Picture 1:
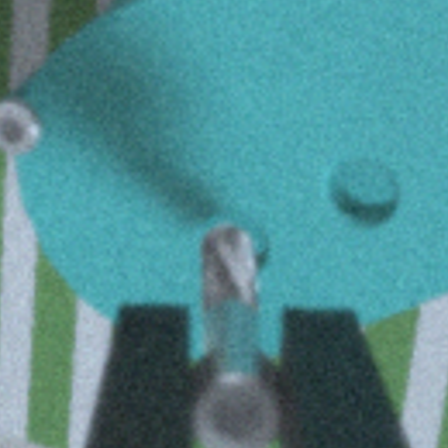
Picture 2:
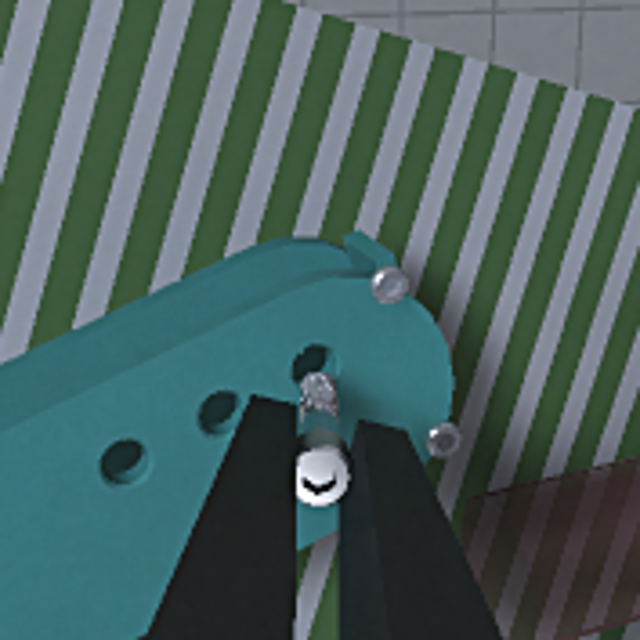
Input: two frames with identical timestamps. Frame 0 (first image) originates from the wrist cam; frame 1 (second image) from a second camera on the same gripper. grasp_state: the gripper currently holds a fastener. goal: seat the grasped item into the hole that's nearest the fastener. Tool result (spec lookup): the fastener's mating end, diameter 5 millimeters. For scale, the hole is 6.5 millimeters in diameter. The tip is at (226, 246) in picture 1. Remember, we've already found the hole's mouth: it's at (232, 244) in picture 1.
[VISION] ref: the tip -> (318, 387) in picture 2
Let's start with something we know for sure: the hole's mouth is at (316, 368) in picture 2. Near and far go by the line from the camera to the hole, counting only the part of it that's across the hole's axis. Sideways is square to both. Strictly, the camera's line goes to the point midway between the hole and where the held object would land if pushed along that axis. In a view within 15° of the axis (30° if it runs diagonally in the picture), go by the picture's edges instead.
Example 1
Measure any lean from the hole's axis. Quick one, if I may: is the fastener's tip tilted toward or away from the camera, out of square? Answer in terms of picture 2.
Away

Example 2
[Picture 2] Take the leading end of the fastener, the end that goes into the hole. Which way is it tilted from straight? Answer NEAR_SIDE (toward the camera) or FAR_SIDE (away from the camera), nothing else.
FAR_SIDE

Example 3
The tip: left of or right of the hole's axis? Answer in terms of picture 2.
Left

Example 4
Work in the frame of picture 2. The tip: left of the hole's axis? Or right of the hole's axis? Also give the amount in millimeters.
Left, 1.6 mm

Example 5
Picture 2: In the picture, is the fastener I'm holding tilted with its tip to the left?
No

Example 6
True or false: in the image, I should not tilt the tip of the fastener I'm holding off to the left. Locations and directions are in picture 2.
False
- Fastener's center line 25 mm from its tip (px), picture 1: (235, 390)
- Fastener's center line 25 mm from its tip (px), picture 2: (318, 462)
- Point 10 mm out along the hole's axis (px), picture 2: (342, 395)
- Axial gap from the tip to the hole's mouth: 3.4 mm
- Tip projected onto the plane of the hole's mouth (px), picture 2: (310, 378)
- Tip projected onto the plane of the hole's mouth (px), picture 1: (237, 230)

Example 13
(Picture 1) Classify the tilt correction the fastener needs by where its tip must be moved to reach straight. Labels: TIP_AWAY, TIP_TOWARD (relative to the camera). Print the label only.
TIP_TOWARD
